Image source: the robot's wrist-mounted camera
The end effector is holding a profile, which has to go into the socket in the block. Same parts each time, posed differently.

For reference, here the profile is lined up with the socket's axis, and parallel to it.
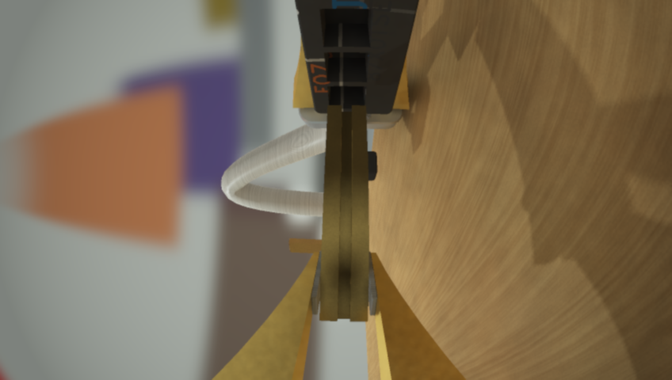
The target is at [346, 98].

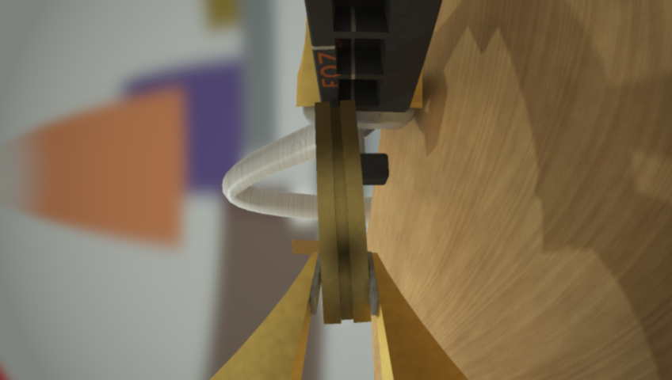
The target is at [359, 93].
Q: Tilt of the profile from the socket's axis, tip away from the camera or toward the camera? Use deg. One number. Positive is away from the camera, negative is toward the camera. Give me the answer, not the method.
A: -5

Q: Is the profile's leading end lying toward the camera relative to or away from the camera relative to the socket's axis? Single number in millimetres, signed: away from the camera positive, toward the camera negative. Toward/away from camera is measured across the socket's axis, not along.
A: 10.2

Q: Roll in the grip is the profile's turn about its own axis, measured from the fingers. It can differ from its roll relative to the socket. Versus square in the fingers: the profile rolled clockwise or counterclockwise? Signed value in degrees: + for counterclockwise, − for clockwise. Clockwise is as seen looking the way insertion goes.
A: 0

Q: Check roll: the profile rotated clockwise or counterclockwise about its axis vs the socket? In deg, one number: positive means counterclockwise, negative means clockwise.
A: -1

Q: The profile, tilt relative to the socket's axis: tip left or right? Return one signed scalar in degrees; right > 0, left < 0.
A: -4

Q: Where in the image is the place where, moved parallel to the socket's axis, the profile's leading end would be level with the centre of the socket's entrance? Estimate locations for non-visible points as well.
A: [335, 105]

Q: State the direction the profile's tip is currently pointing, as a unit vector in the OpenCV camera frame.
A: [-0.05, -0.97, 0.23]

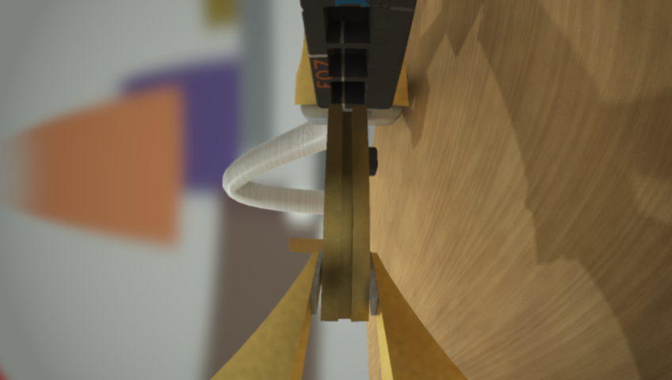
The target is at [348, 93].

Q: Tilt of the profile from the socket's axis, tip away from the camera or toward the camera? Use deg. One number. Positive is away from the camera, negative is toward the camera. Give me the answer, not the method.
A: 0

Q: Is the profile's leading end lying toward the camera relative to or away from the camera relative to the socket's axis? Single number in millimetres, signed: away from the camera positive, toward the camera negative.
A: -2.3

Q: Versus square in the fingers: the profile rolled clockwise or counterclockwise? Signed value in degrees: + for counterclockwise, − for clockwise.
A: -3

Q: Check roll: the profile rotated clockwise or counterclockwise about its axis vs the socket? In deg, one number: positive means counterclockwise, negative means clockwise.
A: -3

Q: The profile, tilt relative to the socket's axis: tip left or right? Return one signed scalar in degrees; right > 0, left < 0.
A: 0

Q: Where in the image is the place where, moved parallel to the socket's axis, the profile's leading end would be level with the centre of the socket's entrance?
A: [346, 90]

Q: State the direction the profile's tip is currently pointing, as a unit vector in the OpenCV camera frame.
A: [0.02, -0.95, 0.31]

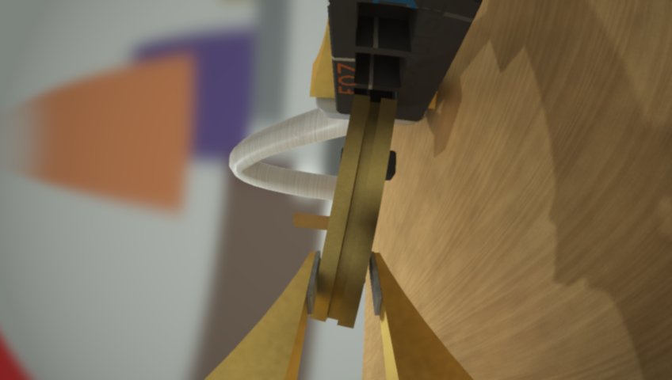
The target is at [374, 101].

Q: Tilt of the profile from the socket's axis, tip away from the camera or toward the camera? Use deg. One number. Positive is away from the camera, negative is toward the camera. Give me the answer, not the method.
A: -6

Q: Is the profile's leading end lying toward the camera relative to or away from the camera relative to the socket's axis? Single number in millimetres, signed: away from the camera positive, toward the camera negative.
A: -2.1

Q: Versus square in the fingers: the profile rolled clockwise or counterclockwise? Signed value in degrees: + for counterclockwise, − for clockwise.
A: 7

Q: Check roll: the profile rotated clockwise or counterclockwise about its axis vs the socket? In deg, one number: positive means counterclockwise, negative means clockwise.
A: 6

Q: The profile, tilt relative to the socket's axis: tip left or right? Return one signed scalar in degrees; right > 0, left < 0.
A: 6

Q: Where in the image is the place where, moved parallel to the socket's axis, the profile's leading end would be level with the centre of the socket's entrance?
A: [376, 99]

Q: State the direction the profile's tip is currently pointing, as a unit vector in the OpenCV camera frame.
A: [0.20, -0.98, 0.10]

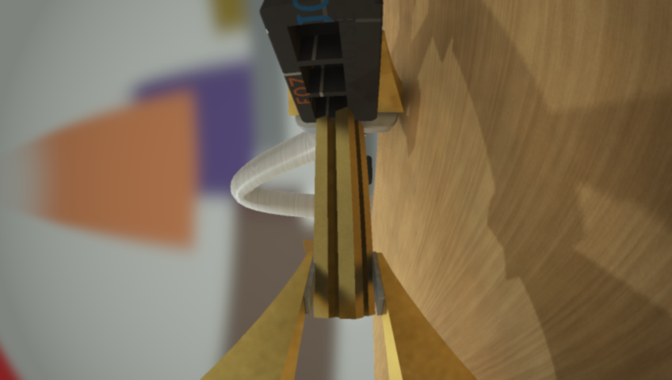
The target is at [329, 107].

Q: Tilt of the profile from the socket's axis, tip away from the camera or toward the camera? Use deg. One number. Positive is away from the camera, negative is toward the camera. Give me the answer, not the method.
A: 5

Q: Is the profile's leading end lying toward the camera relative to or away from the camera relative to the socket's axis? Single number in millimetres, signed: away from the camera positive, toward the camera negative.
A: 1.4

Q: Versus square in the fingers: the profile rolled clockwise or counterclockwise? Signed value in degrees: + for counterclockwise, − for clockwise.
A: 29

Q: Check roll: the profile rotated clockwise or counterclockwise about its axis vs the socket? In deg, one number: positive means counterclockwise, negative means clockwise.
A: 26

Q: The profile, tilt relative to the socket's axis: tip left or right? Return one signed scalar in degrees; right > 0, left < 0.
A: -2

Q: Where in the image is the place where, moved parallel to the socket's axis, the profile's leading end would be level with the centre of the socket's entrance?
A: [340, 109]

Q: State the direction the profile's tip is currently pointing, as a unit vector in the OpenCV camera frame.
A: [-0.02, -0.92, 0.40]

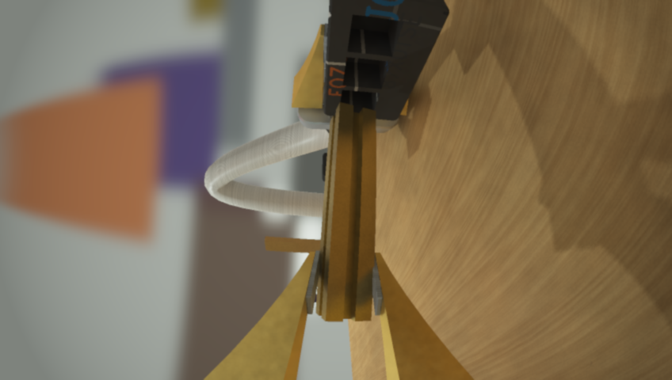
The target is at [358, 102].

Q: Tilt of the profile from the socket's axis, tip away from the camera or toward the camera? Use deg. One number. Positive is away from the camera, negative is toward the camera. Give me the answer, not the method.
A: 0

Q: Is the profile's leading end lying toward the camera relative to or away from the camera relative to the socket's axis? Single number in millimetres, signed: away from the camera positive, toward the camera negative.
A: -3.3

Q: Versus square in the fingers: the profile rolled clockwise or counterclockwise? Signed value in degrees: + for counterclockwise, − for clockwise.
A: -18

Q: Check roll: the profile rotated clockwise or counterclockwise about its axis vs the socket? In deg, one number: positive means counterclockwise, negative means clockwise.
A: -12

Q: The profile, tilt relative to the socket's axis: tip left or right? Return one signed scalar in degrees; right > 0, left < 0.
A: 2

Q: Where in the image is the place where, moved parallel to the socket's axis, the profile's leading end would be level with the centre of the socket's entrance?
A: [351, 99]

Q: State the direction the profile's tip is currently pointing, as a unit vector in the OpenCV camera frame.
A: [0.06, -0.95, 0.31]
